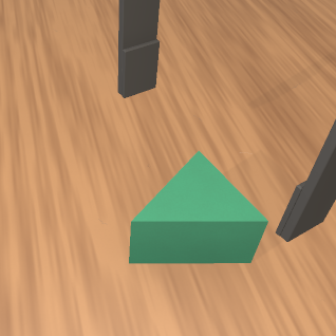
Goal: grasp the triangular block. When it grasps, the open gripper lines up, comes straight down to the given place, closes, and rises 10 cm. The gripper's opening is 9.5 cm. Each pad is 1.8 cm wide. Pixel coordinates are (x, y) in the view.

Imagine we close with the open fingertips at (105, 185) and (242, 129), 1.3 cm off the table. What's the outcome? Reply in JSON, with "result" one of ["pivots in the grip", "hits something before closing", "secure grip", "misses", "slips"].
{"result": "misses"}
